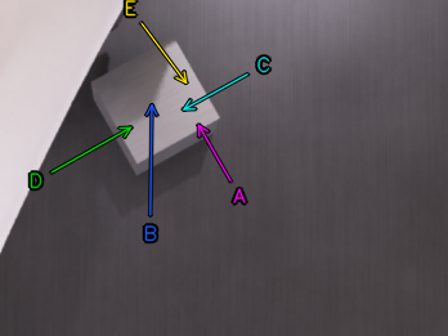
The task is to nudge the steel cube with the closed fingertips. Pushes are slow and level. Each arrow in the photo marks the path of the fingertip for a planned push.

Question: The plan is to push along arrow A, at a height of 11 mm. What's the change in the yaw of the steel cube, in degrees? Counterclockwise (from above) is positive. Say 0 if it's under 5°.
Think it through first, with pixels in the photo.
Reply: The push goes from [230, 181] to [198, 125].
In the photo, it goes mostly up.
The center of mass is at [154, 108].
The push's line passes right of the center of mass.
Pushing up, right of the center of mass, turns it counterclockwise.
Answer: 10
